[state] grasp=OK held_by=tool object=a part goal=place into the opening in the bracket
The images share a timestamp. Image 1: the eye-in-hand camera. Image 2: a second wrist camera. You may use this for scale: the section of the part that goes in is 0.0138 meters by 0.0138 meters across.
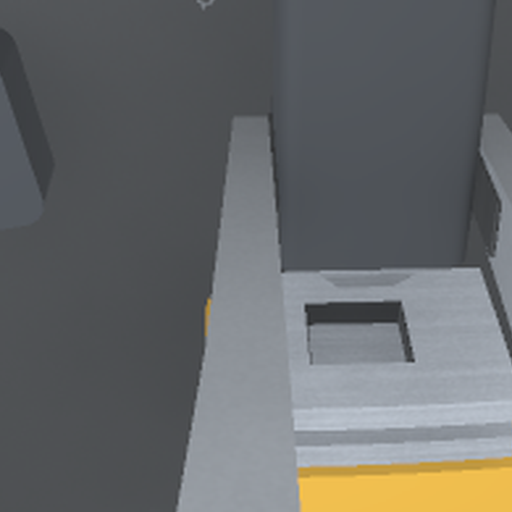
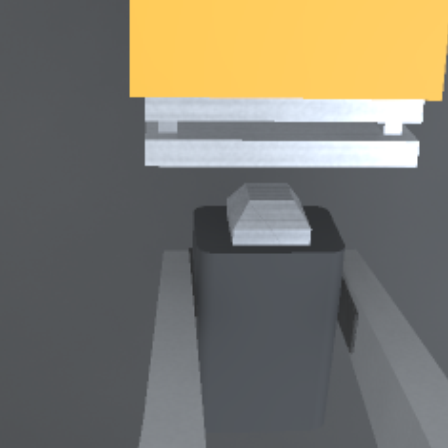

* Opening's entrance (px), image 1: x=357, y=331
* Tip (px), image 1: x=362, y=271
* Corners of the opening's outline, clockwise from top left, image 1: x=305, y=303, x=400, y=301, x=413, y=361, x=311, y=364
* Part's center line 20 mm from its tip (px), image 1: x=370, y=152
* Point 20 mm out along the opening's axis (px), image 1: x=366, y=221
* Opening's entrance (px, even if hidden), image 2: x=272, y=131
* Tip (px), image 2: x=269, y=191
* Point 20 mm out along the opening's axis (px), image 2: x=266, y=234
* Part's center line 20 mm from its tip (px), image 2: x=262, y=288
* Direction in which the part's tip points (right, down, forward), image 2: [0.01, -0.94, -0.33]
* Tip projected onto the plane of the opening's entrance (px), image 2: x=272, y=131
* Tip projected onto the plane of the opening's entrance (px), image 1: x=357, y=331
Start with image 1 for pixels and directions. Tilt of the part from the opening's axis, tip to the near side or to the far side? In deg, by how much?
0°
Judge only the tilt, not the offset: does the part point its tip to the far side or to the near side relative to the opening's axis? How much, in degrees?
0°
